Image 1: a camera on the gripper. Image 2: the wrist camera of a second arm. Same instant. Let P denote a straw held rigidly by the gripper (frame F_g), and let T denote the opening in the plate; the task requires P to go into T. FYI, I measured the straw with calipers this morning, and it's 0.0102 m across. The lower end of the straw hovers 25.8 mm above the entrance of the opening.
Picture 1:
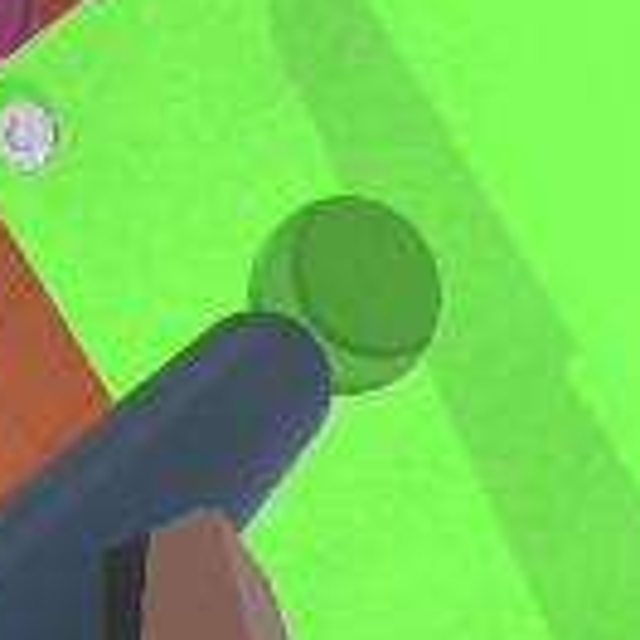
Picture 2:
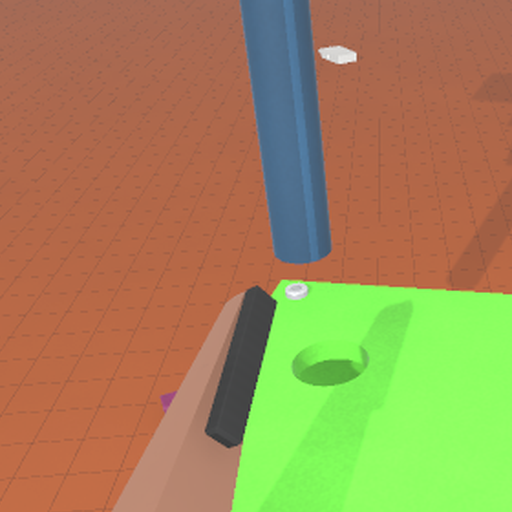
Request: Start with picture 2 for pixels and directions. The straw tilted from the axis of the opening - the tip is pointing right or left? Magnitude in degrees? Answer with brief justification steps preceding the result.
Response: Tip at [303, 249]
30 mm back along its center line: [284, 85]
If it were straight, that would be at [280, 83]
The difference has a component of 3.3 px right
At about 6.45 px/mm, that's 3.3 / 6.45 = 0.5 mm
Its rear end leans asin(0.5 / 30) = 1° that way, so its tip points left
Final answer: Left, 1 deg
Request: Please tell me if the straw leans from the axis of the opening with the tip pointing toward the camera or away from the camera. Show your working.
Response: Tip at [303, 249]
30 mm back along its center line: [284, 85]
If it were straight, that would be at [280, 83]
The difference has a component of 1.5 px toward the camera
At about 1.81 px/mm, that's 1.5 / 1.81 = 0.8 mm
Its rear end leans asin(0.8 / 30) = 2° that way, so its tip points away from the camera
Final answer: Away
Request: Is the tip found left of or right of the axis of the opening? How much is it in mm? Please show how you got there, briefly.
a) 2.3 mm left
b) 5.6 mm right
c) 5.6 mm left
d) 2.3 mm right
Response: Tip at [303, 249], opening at [330, 362]
Gap along the axis ≈ 25.8 mm
Pushed straight in, it lands at [318, 365]
Its miss has a component of 12.1 px left
Scale that way ≈ 5.21 px/mm
Offset = 12.1 / 5.21 = 2.3 mm
Final answer: a
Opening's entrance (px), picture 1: [343, 297]
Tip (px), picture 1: [257, 386]
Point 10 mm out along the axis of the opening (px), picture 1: [318, 317]
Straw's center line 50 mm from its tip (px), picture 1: [61, 589]
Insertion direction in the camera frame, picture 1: [0.29, -0.36, 0.89]
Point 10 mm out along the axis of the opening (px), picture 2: [325, 319]
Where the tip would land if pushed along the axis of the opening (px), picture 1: [329, 325]
